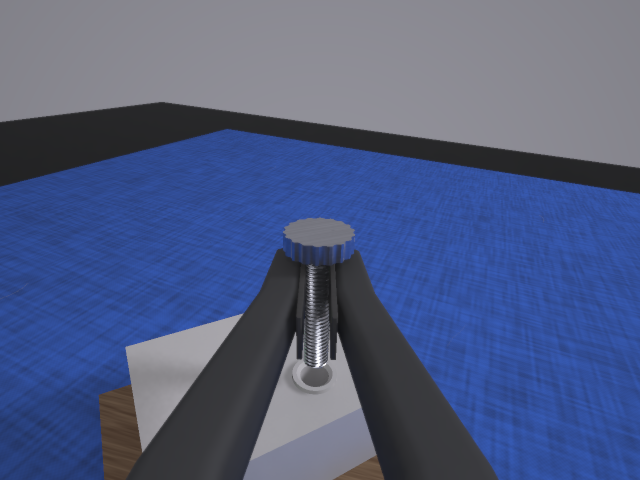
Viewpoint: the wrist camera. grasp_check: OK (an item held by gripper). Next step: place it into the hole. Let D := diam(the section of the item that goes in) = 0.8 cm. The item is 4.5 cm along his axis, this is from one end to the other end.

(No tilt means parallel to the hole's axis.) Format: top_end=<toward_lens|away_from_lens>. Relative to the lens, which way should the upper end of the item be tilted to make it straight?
top_end=toward_lens

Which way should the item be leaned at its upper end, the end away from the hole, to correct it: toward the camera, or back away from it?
Toward the camera

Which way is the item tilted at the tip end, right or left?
Right

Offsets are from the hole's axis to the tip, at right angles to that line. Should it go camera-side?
No.

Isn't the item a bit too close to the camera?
Yes
